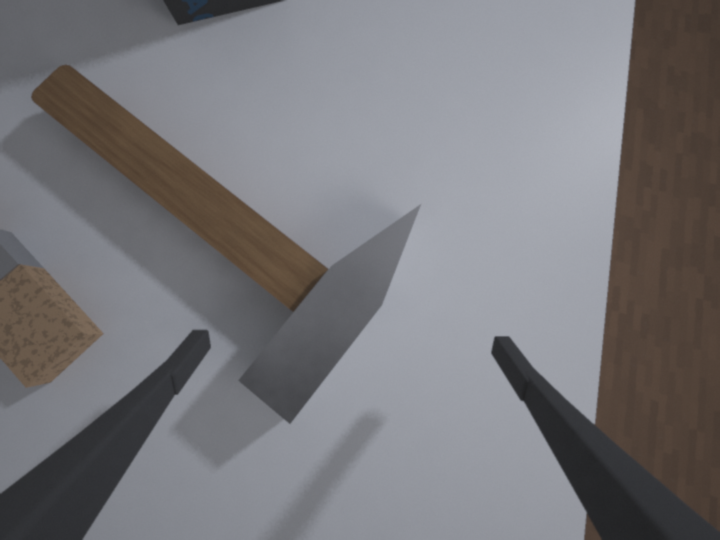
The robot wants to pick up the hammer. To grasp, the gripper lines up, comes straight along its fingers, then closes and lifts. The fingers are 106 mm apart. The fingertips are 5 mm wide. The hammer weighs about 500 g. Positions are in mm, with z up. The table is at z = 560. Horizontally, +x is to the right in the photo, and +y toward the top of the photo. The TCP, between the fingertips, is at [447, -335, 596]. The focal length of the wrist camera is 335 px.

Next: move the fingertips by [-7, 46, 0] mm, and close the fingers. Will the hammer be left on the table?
Yes.
